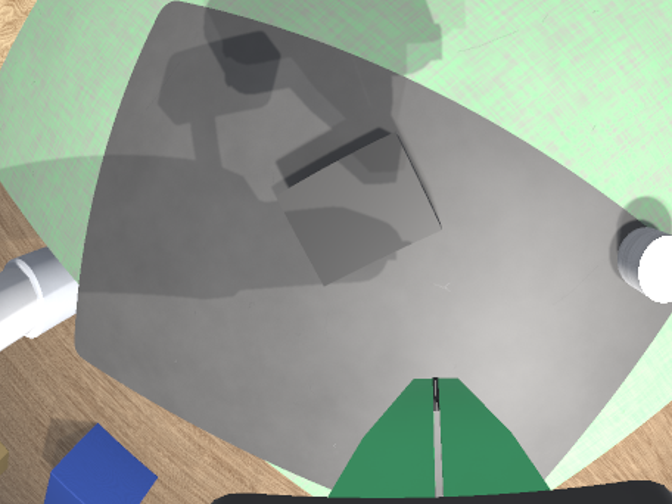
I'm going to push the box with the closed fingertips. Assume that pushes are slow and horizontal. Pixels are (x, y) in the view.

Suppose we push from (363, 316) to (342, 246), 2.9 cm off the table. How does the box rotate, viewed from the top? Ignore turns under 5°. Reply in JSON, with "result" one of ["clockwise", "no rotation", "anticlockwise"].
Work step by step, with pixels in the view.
In the view, it goes mostly up.
The center of mass is at (361, 208).
The push's line passes left of the center of mass.
Pushing up, left of the center of mass, turns it clockwise.
Answer: {"result": "clockwise"}
